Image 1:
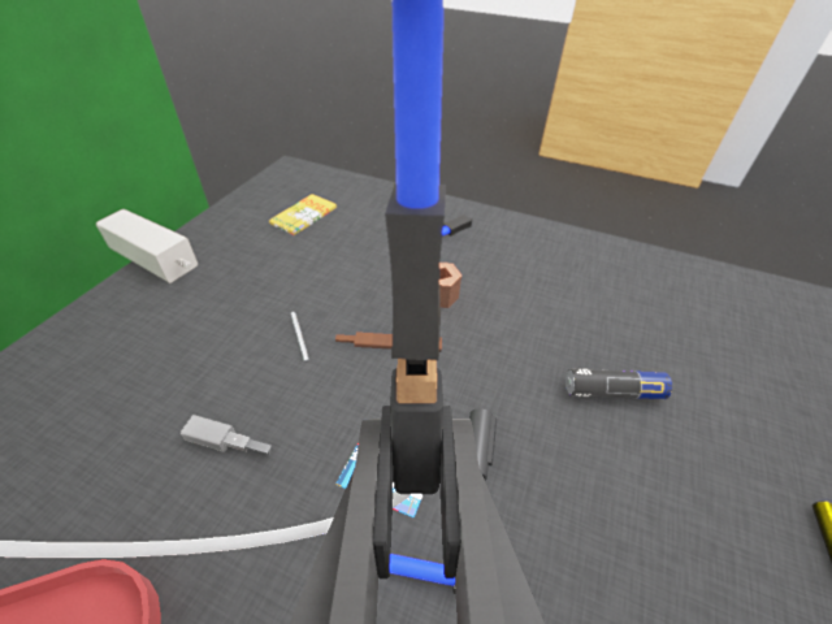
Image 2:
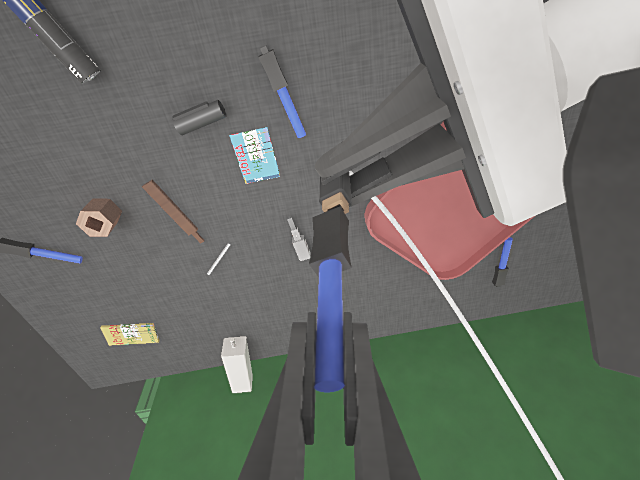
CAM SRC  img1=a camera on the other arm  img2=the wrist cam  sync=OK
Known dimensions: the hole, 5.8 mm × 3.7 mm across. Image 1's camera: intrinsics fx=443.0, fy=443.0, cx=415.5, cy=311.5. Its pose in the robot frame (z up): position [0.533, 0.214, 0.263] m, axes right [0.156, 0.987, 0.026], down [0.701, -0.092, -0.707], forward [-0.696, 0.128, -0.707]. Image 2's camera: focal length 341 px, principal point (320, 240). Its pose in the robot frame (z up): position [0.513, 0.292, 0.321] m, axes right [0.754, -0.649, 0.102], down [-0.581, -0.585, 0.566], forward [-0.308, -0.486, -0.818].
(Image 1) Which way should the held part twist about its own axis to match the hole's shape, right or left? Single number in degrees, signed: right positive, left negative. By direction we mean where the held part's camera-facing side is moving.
+4
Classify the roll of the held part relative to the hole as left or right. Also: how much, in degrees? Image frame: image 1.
4° left
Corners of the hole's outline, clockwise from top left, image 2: (327, 210), (339, 204), (343, 210), (331, 216)
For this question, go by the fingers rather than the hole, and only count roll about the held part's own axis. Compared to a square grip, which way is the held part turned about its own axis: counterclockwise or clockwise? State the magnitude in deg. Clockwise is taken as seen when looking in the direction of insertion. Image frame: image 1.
26° counterclockwise
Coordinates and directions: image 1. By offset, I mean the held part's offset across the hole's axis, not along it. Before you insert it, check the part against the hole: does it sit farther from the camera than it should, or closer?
Farther
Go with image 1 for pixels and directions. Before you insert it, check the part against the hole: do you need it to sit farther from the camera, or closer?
Closer
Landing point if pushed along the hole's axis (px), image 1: (417, 356)
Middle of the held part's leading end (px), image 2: (330, 212)
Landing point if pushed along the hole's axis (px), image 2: (330, 212)
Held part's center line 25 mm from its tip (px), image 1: (417, 240)
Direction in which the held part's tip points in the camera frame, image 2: [0.03, -0.66, 0.75]
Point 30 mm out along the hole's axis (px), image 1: (416, 220)
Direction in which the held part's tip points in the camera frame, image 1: [0.00, 0.82, 0.58]
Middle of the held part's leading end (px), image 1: (417, 355)
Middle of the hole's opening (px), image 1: (416, 364)
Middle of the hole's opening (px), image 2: (335, 210)
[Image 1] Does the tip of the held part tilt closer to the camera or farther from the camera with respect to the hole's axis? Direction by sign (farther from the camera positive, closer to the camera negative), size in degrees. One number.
-1
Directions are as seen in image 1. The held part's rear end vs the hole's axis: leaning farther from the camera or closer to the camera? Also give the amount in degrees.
1° farther
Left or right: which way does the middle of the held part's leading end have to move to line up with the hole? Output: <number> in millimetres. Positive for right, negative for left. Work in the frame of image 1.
0
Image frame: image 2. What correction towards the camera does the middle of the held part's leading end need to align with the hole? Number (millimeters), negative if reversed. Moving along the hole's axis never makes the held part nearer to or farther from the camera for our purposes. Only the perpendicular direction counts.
+1
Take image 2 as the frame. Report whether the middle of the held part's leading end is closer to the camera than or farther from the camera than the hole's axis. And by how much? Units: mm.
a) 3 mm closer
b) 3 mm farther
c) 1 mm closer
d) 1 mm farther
d
